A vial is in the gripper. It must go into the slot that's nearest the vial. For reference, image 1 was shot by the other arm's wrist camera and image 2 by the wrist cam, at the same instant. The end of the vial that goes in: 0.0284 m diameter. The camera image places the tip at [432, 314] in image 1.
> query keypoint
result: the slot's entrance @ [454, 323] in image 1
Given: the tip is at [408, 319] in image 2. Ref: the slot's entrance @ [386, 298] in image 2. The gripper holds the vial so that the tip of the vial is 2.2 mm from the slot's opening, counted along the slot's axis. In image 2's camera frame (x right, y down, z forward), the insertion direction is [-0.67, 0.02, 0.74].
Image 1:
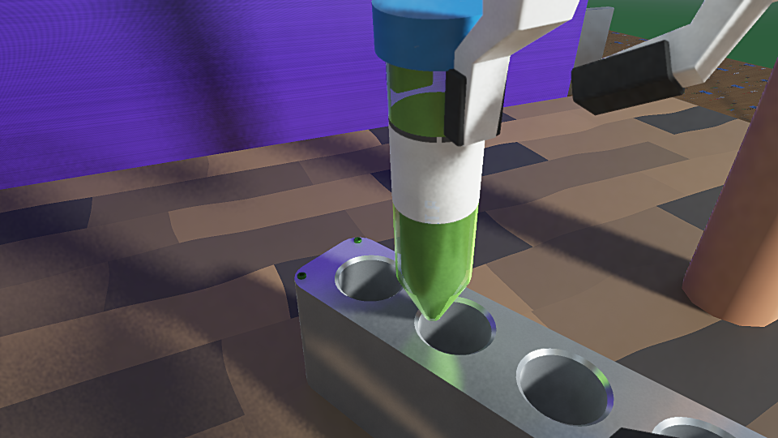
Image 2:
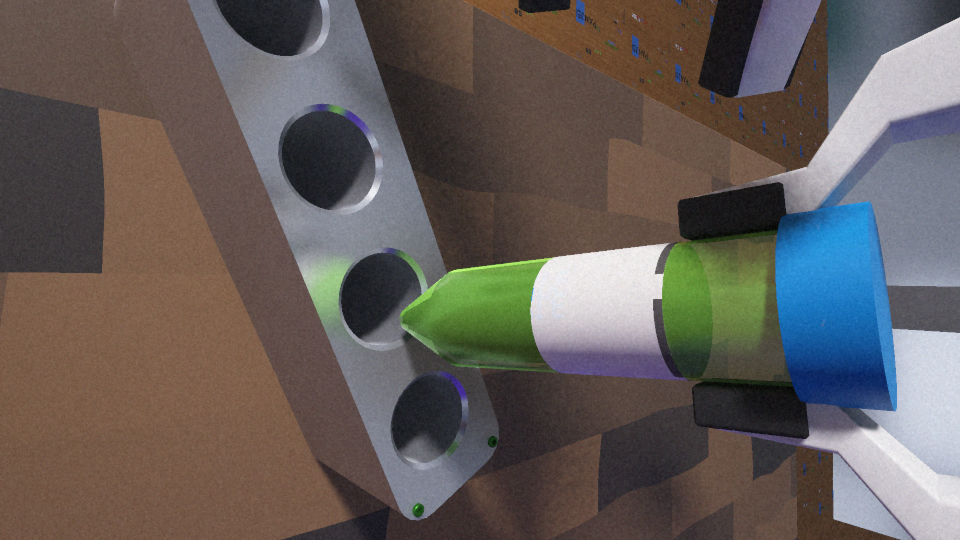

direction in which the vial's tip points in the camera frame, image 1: [0.04, 0.77, 0.63]
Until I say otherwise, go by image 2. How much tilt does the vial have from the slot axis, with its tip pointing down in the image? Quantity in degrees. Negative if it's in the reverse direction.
+5.4
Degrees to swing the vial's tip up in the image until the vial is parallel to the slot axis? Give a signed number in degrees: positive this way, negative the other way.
+5.4
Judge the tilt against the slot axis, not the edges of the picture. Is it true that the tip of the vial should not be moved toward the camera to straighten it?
Yes
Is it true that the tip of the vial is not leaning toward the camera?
No
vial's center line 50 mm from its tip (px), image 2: [531, 315]
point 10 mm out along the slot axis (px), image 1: [457, 305]
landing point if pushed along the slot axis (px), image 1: [432, 318]
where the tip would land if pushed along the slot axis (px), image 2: [404, 318]
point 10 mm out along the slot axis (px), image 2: [403, 300]
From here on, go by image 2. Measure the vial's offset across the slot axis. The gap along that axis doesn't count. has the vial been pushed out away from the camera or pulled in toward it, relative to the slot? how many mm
pushed out away from the camera, 8 mm
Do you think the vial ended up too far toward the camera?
No
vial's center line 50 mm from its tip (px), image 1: [434, 219]
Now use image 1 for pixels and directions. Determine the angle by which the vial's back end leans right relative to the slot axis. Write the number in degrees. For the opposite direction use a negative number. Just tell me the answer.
-1.9
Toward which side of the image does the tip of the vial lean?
Right
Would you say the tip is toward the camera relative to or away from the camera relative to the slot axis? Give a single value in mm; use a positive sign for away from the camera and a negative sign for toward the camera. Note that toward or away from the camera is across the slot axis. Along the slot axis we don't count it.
+1
